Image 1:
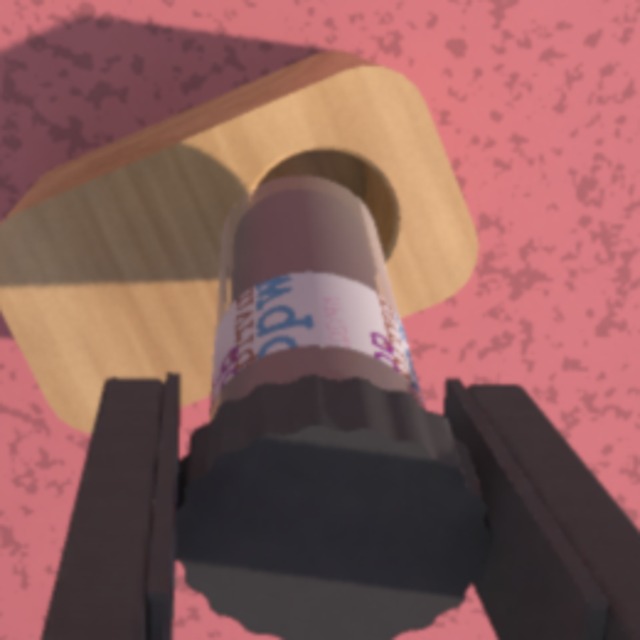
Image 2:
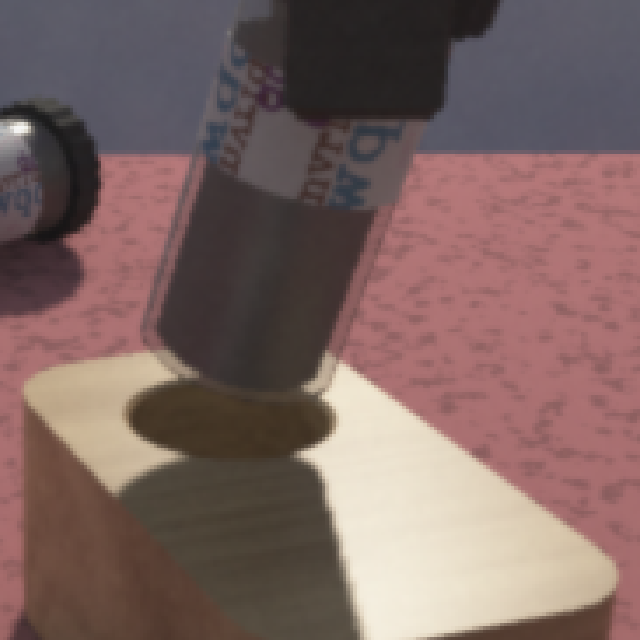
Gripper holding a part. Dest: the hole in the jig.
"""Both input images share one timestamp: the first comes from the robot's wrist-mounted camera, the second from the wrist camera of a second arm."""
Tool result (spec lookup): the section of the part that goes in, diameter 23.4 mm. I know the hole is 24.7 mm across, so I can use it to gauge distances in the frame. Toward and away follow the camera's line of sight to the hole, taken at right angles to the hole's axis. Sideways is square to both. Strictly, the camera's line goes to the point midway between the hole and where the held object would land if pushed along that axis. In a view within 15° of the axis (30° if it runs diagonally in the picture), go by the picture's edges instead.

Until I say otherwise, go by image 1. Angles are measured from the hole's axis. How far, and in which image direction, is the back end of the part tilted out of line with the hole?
9° to the left

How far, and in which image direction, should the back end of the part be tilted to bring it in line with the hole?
9° to the right

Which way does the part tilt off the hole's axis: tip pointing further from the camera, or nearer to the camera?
Nearer

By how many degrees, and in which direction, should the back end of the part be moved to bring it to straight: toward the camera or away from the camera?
11°, toward the camera

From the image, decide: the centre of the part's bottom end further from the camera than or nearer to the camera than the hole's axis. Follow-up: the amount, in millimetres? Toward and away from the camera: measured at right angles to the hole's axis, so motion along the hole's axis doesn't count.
2.2 mm nearer

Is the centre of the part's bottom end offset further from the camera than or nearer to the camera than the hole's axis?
Nearer

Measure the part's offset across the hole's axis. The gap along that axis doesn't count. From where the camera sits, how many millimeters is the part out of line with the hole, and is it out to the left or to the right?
4.5 mm, to the left
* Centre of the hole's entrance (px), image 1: [321, 222]
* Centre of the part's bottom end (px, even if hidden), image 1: [298, 240]
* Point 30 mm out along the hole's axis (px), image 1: [357, 292]
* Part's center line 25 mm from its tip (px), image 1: [309, 350]
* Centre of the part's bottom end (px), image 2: [233, 359]
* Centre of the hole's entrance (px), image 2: [229, 415]
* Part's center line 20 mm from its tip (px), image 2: [284, 207]
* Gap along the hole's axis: 9.5 mm
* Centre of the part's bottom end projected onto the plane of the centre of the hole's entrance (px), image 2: [229, 432]
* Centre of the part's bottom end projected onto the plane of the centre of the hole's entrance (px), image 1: [291, 222]
